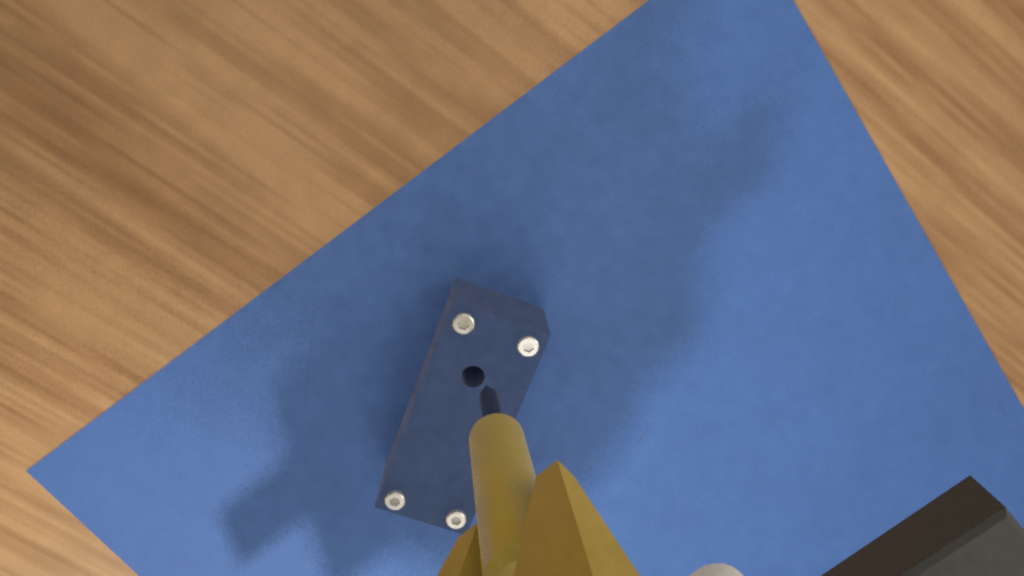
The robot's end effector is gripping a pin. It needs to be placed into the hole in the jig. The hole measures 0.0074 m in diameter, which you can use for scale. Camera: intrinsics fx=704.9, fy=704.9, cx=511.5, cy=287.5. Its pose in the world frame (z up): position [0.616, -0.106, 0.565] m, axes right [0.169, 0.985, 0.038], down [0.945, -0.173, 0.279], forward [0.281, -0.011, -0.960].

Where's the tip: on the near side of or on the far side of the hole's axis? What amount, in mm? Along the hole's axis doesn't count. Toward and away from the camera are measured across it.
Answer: near side, 2.0 mm
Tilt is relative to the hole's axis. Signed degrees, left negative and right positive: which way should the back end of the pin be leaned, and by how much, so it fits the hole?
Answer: -4°
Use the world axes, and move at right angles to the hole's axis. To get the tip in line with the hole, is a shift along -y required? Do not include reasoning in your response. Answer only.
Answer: yes
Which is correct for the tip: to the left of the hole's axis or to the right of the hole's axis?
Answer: right
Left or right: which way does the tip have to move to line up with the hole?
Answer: left
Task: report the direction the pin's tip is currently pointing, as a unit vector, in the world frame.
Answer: [0.05, -0.07, -1.00]
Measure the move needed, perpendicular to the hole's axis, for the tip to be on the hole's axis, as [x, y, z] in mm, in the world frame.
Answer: [1.1, -4.5, 0.0]
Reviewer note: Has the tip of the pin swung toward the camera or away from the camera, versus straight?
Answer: The tip has swung 4° away from the camera.
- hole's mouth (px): (473, 376)
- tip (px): (486, 386)
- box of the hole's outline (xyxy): [461, 365, 484, 387]
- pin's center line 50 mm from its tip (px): (501, 463)
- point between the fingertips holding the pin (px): (515, 504)
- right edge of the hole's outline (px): (484, 376)
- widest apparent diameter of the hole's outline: 23 px
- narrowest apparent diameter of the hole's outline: 21 px
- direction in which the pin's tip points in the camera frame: [-0.10, -0.22, 0.97]
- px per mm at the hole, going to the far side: 2.9
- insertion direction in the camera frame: [-0.04, -0.28, 0.96]
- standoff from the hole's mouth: 12.0 mm
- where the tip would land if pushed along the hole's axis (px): (486, 371)
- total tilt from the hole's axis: 5°
